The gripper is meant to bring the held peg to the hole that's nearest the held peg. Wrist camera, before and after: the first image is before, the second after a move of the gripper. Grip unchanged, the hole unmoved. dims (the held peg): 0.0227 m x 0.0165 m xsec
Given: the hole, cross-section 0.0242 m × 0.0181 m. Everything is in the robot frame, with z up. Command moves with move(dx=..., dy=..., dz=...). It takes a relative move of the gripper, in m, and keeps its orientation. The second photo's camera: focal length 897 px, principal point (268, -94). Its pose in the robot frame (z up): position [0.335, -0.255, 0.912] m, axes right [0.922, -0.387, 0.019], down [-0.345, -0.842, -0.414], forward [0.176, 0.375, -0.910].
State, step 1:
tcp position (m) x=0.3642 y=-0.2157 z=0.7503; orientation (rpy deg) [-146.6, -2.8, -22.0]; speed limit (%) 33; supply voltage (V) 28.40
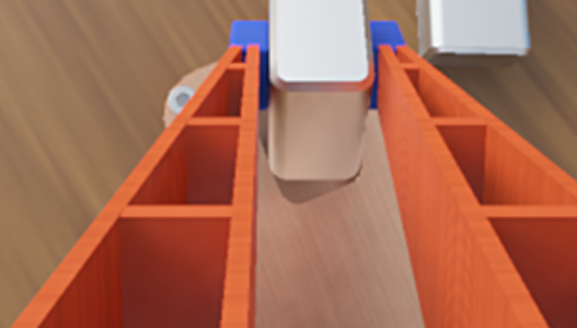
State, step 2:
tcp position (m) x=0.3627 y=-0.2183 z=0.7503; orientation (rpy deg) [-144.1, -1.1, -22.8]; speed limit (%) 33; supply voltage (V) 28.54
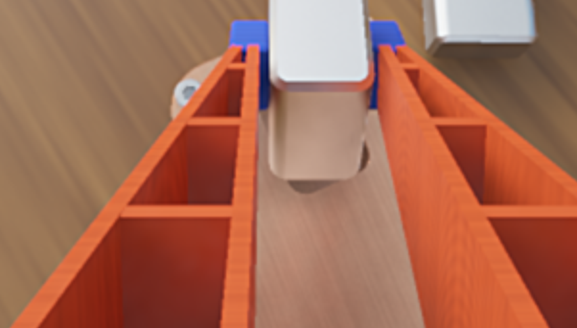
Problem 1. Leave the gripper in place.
move(dx=0.0000, dy=0.0000, dz=0.0000)

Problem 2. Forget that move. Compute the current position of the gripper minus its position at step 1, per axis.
x=-0.0015 y=-0.0026 z=0.0000

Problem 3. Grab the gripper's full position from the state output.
x=0.3627 y=-0.2183 z=0.7503

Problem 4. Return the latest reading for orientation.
[-144.1, -1.1, -22.8]
